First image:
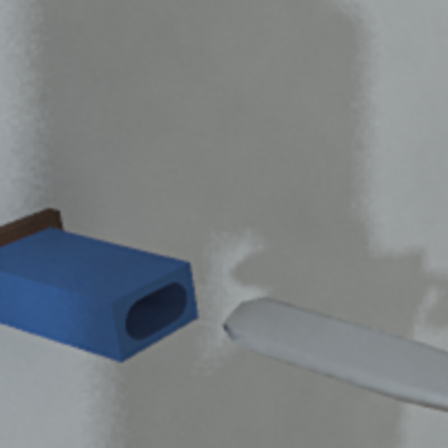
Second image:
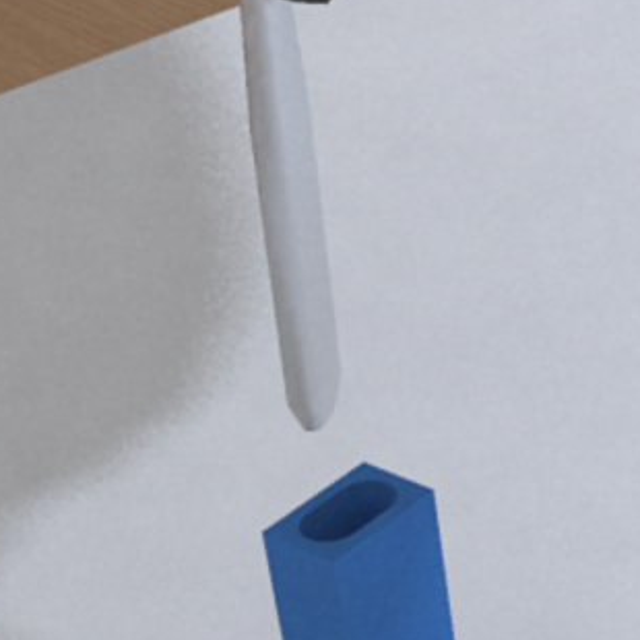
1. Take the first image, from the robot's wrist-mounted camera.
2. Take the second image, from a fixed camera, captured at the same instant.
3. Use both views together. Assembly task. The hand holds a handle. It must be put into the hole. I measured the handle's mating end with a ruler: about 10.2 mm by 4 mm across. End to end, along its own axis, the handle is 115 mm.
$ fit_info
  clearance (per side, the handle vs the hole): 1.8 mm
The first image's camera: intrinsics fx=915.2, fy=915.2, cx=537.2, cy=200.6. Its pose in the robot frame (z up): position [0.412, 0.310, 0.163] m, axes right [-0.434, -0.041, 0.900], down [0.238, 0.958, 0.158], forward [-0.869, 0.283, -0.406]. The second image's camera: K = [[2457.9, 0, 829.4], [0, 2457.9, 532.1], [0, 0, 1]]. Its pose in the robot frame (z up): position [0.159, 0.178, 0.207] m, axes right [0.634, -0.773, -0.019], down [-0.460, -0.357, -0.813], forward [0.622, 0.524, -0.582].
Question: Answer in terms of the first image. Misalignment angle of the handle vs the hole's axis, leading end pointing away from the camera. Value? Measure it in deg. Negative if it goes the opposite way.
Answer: 2

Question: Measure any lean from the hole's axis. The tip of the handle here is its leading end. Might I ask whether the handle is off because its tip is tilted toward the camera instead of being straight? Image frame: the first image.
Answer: No

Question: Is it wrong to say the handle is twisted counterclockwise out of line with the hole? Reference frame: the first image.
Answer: No

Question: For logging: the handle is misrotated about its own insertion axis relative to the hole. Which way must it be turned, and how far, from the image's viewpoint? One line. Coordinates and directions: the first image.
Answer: clockwise 23 degrees

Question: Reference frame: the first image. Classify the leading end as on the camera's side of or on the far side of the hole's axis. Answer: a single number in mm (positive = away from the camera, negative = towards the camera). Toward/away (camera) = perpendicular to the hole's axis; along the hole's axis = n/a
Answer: 2

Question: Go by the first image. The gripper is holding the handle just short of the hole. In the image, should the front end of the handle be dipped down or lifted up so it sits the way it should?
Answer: down

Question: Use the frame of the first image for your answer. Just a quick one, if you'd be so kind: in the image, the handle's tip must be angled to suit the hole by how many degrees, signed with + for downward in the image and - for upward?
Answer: +2°

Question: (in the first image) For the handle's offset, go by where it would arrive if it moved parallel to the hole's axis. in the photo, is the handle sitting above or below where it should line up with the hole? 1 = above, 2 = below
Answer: 1

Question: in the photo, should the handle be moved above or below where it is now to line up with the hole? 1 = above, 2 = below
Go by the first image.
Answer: 2
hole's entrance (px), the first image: (157, 310)
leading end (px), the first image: (235, 316)
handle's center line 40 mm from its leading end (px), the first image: (427, 376)
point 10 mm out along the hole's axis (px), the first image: (199, 322)
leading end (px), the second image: (318, 418)
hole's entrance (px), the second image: (348, 510)
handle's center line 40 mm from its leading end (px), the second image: (276, 92)
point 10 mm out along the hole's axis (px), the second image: (337, 440)
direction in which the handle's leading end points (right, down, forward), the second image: [-0.01, 0.83, 0.55]
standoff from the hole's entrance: 15 mm
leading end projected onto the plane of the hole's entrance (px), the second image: (336, 525)
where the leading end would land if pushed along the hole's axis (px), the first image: (170, 298)

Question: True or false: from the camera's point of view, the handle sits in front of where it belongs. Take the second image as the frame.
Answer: True

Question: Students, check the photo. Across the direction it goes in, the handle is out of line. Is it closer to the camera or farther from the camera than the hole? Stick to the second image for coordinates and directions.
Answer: Closer

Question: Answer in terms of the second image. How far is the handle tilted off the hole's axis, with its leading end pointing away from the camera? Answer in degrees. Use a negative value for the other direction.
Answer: -2

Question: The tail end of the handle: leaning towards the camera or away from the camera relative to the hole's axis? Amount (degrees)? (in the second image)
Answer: away, 2 deg
